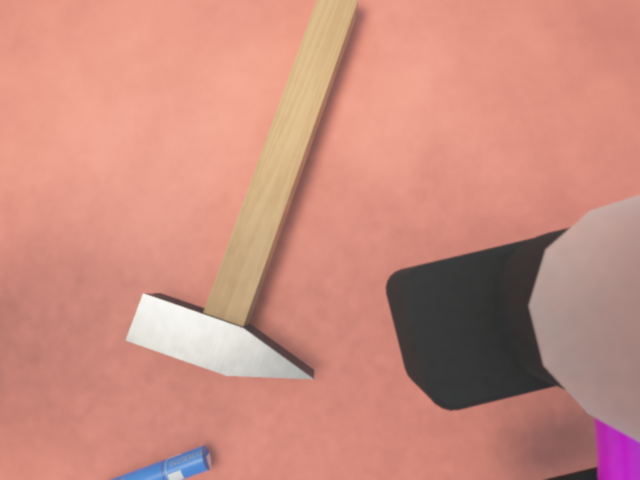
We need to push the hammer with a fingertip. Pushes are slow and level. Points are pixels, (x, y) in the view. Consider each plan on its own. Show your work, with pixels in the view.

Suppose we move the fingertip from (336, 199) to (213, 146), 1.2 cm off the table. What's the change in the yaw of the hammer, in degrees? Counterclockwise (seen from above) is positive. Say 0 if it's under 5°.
Center of mass: (221, 315)
Looking along the push, its line passes 10.5 cm right of the center of mass.
Pushing on the right turns it counterclockwise.
Answer: 33

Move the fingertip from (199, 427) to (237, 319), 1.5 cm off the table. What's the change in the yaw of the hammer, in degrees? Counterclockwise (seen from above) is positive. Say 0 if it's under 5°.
Center of mass: (221, 315)
Looking along the push, its line passes 1.2 cm right of the center of mass.
Pushing on the right turns it counterclockwise.
Answer: 31
